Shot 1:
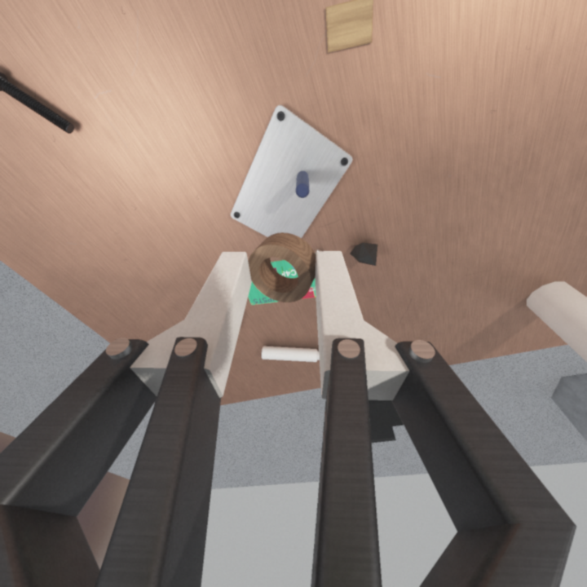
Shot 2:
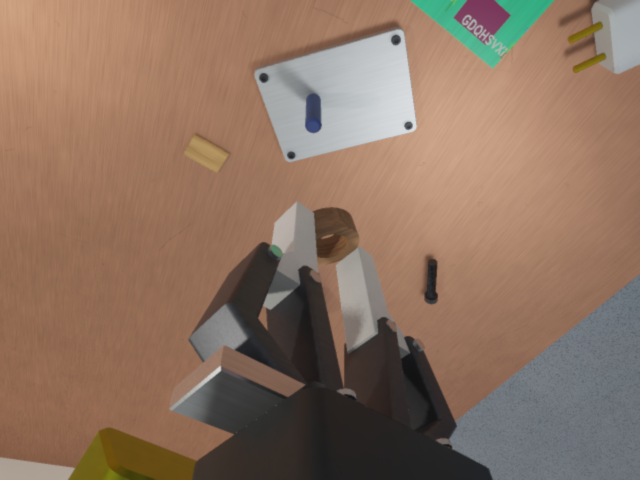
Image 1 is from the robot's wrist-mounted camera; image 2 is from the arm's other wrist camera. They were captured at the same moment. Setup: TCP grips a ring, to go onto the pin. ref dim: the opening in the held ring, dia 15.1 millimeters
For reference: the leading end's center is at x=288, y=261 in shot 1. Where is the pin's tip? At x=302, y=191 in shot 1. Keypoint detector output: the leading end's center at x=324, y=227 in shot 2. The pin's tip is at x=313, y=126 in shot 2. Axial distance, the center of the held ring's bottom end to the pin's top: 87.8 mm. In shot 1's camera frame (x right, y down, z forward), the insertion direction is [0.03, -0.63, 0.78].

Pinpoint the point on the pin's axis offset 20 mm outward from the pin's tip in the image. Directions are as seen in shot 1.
x=302, y=201
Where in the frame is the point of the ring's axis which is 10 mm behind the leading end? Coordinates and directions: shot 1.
x=278, y=275
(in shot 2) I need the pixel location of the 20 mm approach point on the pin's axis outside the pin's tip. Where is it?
x=313, y=143
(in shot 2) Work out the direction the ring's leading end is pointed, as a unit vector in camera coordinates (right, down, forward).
[-0.22, -0.77, 0.59]
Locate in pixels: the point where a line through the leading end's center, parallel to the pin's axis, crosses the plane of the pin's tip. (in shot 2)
x=321, y=131
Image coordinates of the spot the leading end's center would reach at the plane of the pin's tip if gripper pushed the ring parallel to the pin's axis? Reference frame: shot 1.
x=294, y=192
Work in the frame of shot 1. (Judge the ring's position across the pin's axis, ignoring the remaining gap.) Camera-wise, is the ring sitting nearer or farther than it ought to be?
farther
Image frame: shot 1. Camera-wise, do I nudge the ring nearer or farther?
nearer
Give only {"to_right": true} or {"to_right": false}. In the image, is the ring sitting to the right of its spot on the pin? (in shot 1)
{"to_right": false}
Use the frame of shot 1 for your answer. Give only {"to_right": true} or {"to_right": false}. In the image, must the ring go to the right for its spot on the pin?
{"to_right": true}
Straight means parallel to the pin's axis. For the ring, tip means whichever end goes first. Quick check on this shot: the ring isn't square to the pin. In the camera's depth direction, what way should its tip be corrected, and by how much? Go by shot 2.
Away from the camera, 13°
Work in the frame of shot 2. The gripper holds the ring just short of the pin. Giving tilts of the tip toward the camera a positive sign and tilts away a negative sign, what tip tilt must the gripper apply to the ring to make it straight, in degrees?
-13°
